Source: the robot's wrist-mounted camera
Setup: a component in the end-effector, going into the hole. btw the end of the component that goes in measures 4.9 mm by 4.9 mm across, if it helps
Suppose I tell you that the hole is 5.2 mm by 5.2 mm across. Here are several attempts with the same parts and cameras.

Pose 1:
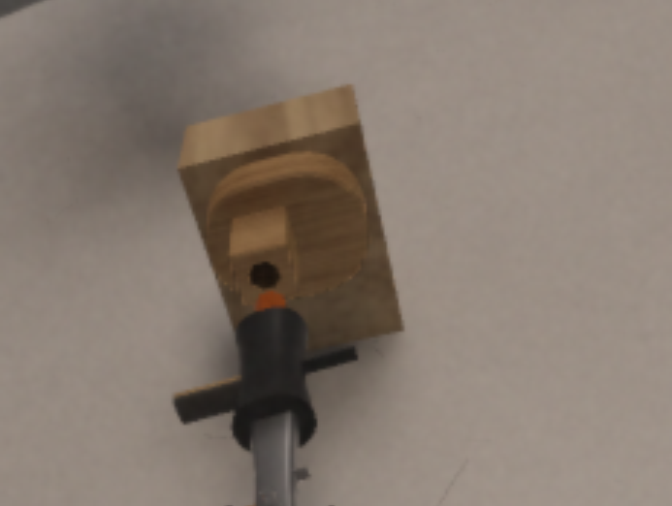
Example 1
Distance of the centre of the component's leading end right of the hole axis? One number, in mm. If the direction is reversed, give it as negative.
1.2

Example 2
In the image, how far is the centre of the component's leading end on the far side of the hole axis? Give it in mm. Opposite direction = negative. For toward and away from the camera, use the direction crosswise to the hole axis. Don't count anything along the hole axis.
-0.7

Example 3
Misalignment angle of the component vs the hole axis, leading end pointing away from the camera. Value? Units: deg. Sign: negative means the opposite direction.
3
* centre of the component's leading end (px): [270, 303]
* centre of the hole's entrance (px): [264, 276]
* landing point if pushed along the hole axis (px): [271, 273]
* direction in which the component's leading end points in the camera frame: [-0.02, -0.56, 0.83]

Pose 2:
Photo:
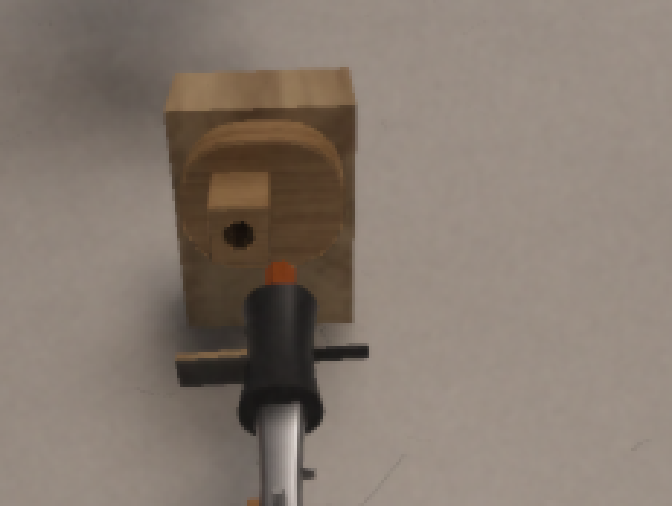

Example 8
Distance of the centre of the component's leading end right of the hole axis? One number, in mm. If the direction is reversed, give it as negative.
7.2

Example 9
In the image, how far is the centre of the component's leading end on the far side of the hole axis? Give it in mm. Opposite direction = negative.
0.7

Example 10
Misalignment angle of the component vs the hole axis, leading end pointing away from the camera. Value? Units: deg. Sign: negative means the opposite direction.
-3
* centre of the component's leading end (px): [280, 273]
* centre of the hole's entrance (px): [238, 236]
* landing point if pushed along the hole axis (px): [280, 241]
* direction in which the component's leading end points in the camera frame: [0.00, -0.65, 0.76]

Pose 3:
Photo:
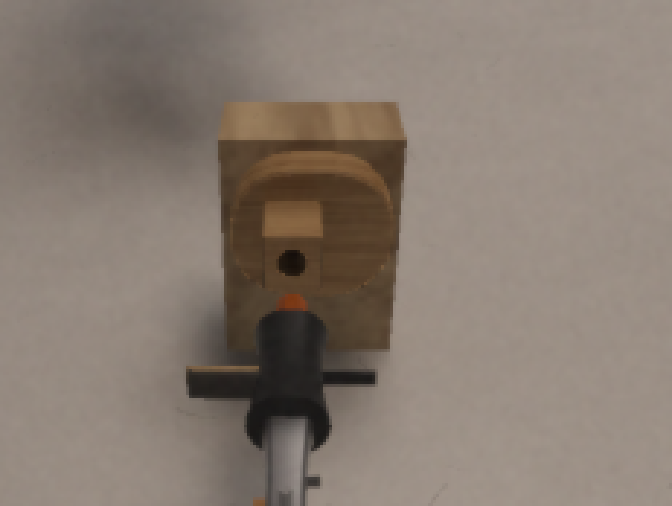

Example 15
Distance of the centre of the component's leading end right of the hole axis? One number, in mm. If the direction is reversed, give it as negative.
0.0

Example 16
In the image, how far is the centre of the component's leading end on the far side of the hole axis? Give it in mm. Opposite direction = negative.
2.0

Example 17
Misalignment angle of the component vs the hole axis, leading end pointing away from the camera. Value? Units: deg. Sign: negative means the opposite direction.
2
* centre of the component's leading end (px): [292, 305]
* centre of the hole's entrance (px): [292, 264]
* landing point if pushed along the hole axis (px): [292, 274]
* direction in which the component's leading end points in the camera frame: [0.03, -0.56, 0.83]

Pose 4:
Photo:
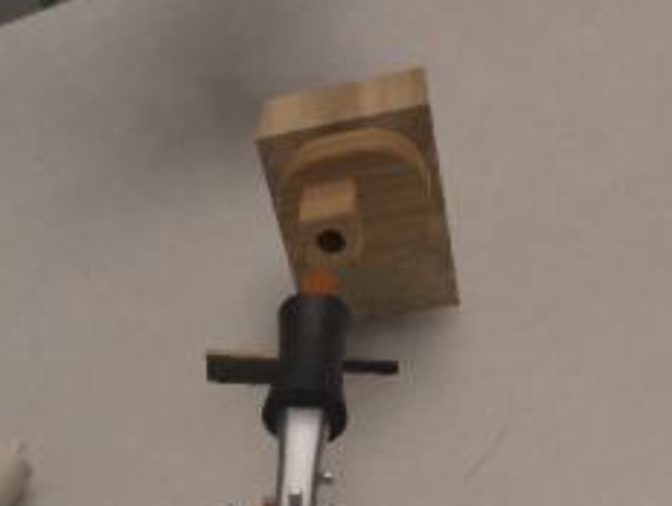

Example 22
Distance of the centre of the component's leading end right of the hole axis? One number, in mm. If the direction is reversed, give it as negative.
-1.6

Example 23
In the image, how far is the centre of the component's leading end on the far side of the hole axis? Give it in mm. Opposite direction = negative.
-5.4

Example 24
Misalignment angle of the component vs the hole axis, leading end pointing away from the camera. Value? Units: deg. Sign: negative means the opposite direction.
0
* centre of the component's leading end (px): [317, 284]
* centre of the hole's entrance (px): [330, 242]
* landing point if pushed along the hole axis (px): [324, 215]
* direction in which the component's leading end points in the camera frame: [0.08, -0.61, 0.78]
